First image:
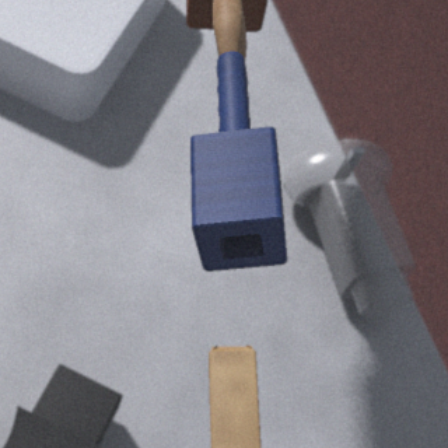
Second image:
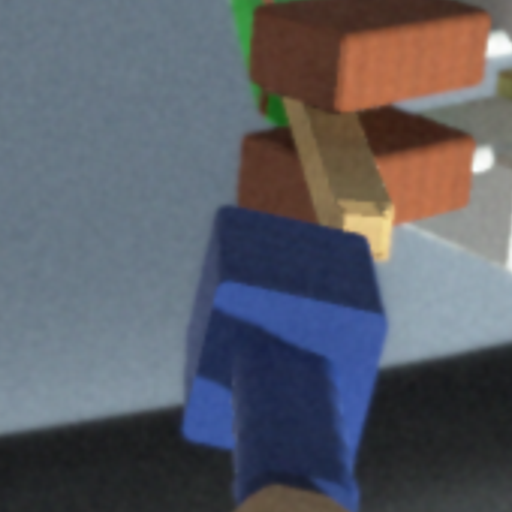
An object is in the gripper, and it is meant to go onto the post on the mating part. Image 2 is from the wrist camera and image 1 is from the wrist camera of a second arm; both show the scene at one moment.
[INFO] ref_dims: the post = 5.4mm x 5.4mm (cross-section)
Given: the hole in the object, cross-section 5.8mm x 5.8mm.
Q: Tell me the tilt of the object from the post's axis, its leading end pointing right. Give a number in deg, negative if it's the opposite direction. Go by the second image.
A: 2

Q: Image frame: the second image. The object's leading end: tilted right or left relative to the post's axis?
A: Right

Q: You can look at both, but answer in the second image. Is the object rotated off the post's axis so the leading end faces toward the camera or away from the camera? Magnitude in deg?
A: Away, 1 deg

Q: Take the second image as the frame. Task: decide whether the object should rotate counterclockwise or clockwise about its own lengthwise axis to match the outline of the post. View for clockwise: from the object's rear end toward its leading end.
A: Counterclockwise

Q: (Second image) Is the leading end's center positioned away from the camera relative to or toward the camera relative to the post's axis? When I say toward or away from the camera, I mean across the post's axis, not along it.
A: Toward
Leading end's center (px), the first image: (241, 247)
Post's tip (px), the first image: (231, 352)
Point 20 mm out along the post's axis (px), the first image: (225, 207)
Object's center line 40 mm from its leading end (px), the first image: (230, 36)
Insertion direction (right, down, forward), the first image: [0.01, 0.89, -0.46]
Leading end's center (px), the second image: (276, 290)
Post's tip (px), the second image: (362, 234)
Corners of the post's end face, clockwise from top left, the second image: (339, 207), (390, 211), (385, 260), (333, 257)
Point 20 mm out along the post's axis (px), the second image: (395, 328)
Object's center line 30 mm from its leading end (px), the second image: (294, 481)
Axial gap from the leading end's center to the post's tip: 19.5 mm
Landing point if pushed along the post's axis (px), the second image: (258, 202)
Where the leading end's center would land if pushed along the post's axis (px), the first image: (247, 380)

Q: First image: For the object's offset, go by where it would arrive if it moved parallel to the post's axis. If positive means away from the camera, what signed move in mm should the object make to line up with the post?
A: -9.6 mm

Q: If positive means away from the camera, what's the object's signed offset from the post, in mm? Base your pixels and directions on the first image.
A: +9.6 mm
